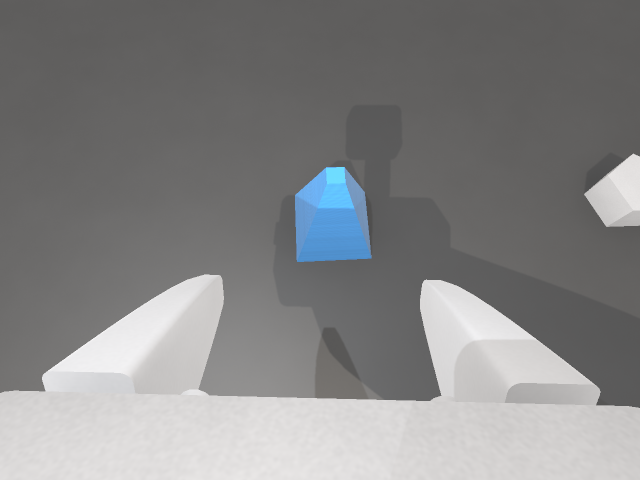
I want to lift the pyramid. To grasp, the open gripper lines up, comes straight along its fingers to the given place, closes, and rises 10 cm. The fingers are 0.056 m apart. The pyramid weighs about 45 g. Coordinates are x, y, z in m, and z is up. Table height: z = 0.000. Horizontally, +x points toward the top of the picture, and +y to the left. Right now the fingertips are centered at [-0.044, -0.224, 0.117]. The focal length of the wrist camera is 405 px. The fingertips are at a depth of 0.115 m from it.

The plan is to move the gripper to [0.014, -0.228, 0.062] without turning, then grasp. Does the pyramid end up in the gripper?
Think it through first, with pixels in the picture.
Open fingertips: [270, 196] and [391, 199]
Their height above the table: 0.062 m
Way in: clear.
Between the pads: nothing. They close 0.008 m short of it.
Answer: No
